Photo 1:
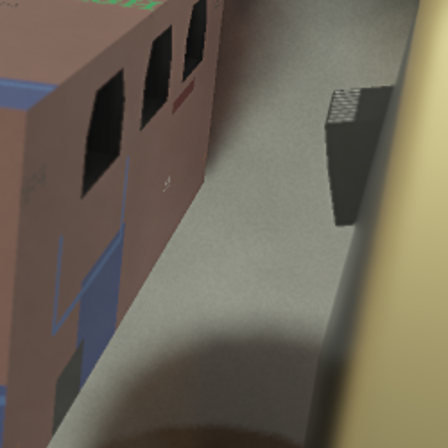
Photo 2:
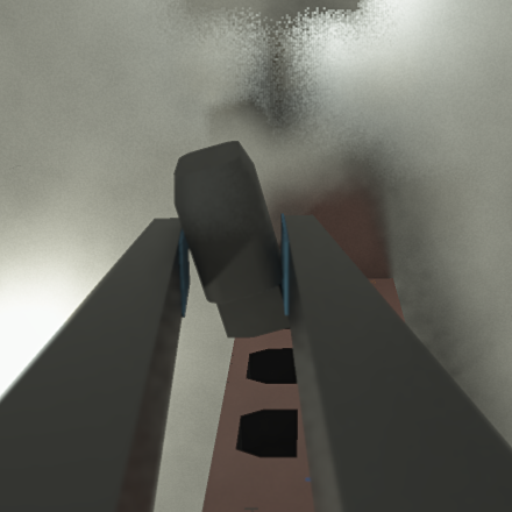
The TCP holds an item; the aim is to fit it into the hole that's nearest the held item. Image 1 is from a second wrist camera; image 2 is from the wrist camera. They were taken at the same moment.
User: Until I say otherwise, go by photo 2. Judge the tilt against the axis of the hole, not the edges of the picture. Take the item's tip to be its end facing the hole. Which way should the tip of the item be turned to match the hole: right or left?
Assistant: Left
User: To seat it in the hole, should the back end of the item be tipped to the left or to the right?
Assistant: right
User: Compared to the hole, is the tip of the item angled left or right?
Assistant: Right.
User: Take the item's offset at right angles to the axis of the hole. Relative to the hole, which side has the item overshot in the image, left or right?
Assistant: Left
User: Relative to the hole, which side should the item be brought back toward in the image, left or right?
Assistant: Right
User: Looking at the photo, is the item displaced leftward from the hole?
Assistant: Yes
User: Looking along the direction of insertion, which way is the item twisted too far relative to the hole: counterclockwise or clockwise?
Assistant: counterclockwise
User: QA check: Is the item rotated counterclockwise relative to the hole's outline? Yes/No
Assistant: Yes
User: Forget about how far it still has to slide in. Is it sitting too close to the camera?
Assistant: Yes
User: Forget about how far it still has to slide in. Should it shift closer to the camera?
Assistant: No
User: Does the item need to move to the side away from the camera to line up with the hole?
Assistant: Yes
